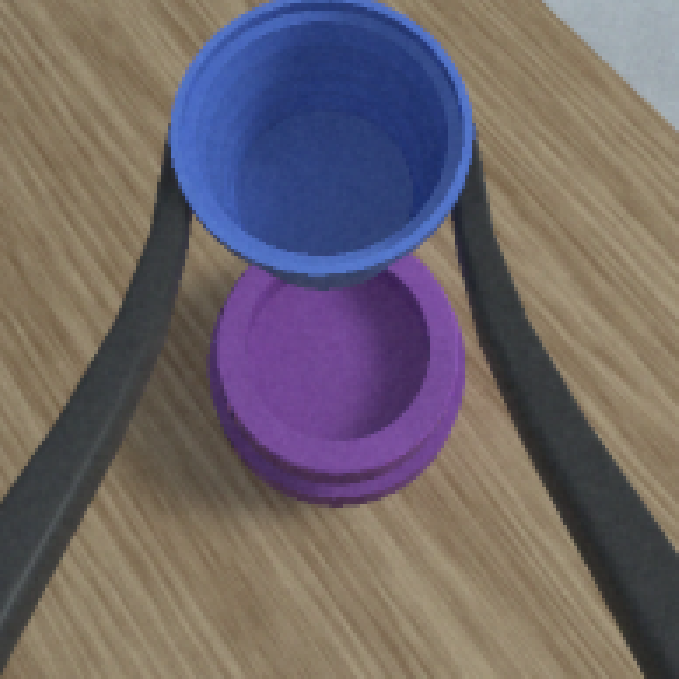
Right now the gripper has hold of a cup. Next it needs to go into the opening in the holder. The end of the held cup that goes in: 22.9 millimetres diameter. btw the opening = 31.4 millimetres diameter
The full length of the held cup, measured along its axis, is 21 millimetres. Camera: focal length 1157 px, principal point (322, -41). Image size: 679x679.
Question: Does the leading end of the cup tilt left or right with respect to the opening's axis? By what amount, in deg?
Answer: 1° right
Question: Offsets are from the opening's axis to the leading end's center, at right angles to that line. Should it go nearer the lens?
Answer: No
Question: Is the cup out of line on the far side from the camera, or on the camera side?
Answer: On the camera side, 2.4 mm.
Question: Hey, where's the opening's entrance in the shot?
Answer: (337, 342)
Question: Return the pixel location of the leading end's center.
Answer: (324, 194)
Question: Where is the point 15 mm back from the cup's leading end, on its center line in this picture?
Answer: (322, 144)
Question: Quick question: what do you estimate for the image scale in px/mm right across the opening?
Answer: 5.9
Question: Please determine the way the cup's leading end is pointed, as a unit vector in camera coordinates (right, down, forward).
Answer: [0.02, 0.53, 0.85]
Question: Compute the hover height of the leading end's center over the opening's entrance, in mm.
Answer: 68.0
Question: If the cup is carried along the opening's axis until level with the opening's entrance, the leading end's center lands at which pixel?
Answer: (326, 356)
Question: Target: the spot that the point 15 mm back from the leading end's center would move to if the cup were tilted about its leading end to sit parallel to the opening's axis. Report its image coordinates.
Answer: (324, 138)
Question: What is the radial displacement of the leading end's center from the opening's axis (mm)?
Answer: 3.0
